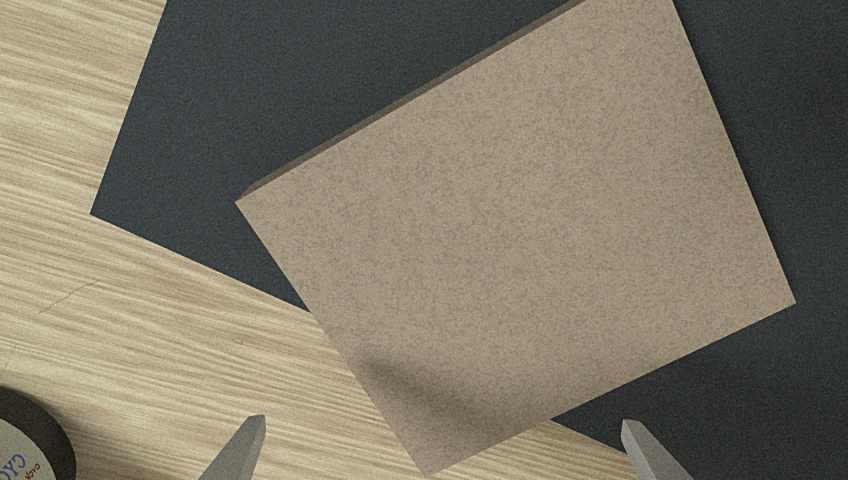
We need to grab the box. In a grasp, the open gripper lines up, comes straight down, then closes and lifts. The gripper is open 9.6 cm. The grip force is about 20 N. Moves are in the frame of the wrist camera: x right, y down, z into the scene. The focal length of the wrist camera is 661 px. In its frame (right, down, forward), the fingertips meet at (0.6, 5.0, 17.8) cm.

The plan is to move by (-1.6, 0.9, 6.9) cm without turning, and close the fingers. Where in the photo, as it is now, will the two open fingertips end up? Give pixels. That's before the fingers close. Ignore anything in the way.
(268, 396) and (525, 400)

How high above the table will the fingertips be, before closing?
1.0 cm

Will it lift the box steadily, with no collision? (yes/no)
no

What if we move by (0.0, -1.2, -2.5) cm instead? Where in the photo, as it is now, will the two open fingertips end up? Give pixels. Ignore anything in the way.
(239, 403) and (654, 408)

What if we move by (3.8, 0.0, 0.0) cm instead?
(407, 423) and (762, 427)

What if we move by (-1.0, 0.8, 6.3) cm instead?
(279, 398) and (543, 402)

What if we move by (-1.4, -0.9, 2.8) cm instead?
(240, 369) and (549, 374)

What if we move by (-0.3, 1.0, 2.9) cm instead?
(278, 430) and (584, 434)
